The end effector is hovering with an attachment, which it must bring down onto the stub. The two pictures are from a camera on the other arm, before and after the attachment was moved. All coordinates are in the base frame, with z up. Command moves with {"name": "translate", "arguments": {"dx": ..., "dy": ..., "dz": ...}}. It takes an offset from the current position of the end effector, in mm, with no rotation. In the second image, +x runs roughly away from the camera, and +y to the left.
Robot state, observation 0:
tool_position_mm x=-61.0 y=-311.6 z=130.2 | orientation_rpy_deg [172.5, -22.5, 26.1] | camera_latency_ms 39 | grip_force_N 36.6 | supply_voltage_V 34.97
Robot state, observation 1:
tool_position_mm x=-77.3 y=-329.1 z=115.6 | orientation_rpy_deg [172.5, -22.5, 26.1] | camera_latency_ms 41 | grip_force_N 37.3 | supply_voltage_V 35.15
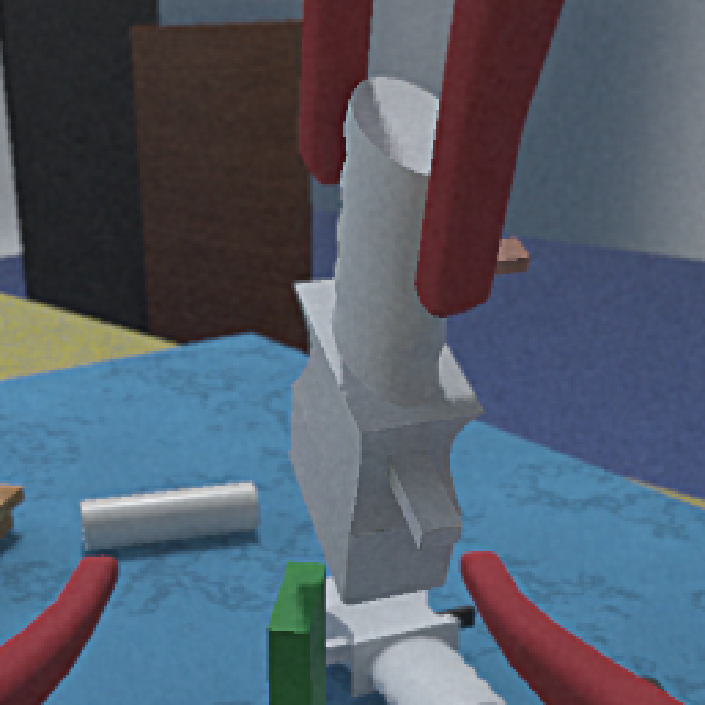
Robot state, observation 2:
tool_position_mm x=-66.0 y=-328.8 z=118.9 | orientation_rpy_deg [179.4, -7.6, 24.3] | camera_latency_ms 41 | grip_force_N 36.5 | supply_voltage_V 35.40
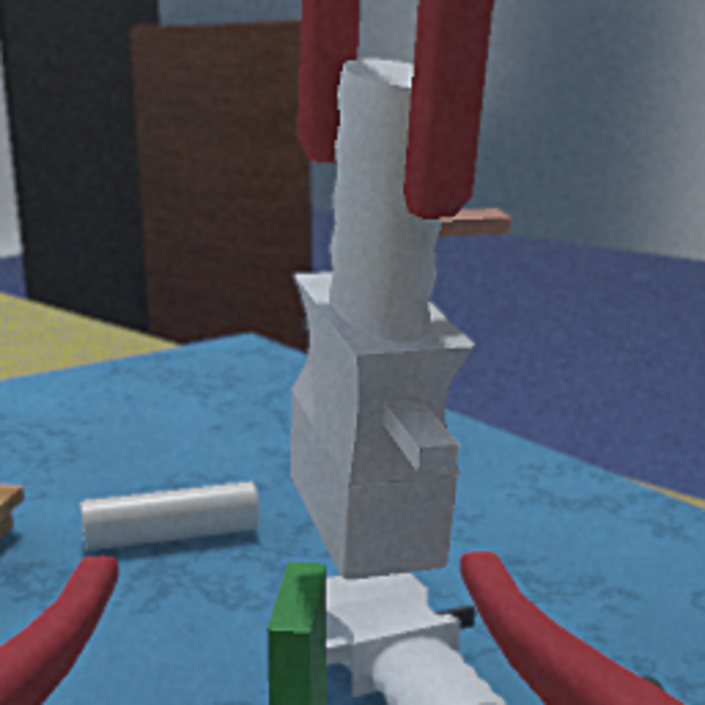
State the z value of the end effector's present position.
118.9 mm
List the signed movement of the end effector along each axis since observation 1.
x=11.3 y=0.3 z=3.3
